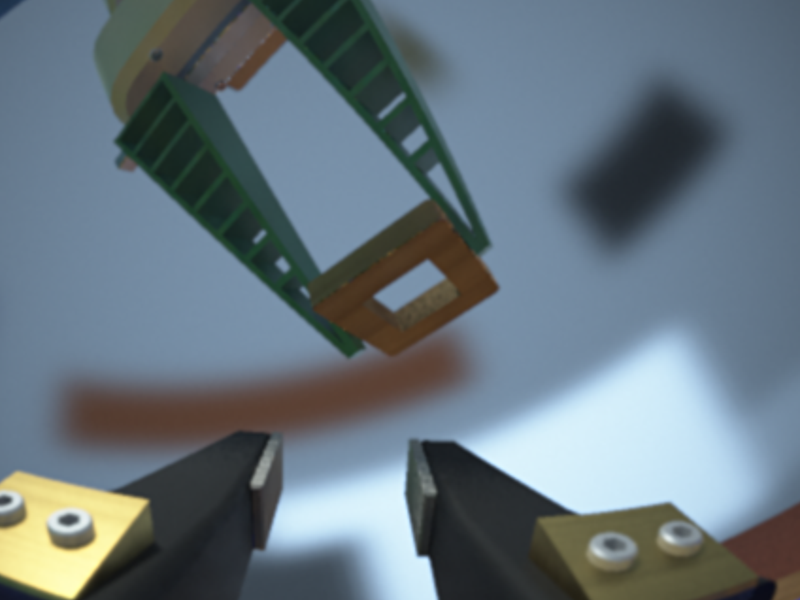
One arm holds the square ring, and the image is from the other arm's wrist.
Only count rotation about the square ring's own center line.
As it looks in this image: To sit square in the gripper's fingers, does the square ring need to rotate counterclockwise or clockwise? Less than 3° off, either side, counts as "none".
Counterclockwise
